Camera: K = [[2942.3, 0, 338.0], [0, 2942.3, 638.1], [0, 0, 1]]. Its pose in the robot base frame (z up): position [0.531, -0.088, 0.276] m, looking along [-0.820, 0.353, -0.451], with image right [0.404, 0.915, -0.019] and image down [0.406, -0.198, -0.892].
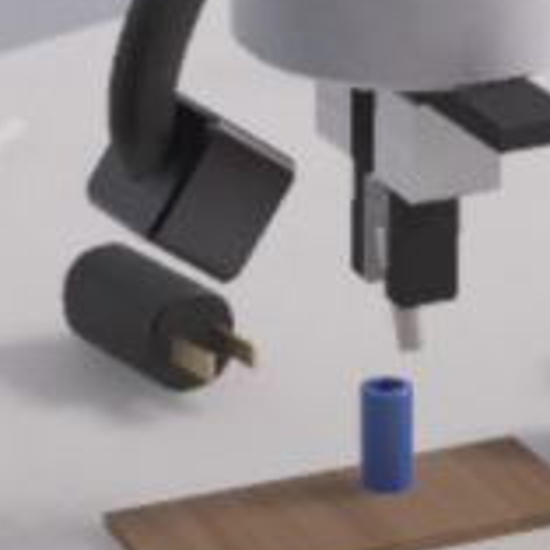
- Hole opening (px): (385, 385)
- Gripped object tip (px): (413, 346)
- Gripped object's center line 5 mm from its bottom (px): (409, 326)
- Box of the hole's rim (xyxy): [367, 378, 404, 391]
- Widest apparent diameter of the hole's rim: 36 px
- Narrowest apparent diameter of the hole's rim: 14 px
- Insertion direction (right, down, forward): [0.02, 0.89, 0.45]
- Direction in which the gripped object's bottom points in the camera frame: [0.19, 0.86, 0.48]
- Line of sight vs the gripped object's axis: 66 degrees
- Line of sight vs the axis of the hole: 68 degrees
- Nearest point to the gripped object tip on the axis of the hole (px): (385, 351)
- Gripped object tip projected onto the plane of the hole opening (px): (413, 379)

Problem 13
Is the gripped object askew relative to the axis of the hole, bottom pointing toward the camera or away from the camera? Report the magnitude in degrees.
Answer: Unclear from this view: somewhere between 11 degrees toward and 19 degrees away. I'd look again from closer, or from another side.

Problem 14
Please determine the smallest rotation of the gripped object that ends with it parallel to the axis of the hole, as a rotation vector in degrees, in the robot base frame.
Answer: [-10, 1, 0]

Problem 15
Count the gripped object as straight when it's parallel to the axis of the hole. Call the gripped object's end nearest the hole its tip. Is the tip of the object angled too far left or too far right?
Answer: Too far right

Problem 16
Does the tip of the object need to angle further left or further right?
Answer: Further left

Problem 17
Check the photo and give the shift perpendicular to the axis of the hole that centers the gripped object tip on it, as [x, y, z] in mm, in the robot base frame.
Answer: [0.1, -6.9, 0.0]
